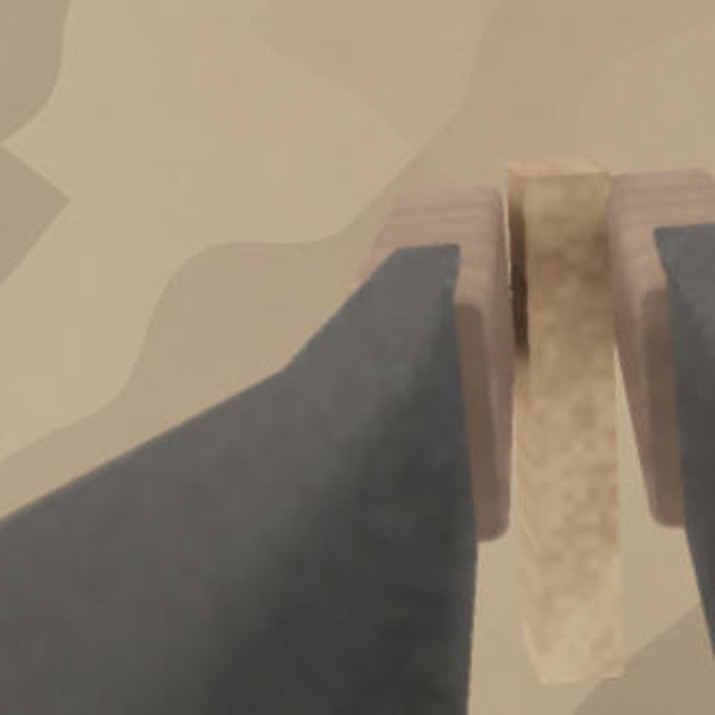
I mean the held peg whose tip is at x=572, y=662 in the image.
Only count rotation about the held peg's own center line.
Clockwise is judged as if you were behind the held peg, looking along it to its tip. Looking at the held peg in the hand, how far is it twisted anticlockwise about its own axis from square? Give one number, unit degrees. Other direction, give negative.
12

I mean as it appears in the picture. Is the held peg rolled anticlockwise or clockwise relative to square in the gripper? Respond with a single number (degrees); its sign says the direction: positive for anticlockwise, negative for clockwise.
12

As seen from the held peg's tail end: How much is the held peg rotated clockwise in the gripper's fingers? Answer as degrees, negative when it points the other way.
-12

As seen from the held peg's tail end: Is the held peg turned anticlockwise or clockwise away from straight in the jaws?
Anticlockwise
